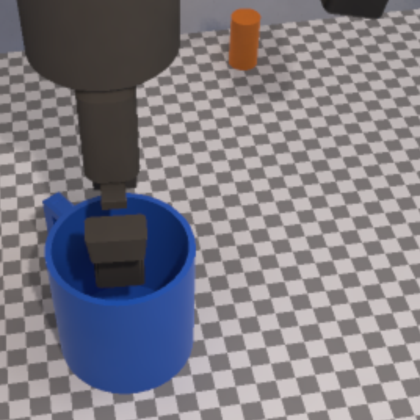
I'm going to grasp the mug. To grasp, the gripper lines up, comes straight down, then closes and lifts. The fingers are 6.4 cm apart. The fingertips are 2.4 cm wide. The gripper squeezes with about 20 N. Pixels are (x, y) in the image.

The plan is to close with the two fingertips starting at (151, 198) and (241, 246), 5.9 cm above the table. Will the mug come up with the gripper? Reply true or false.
false
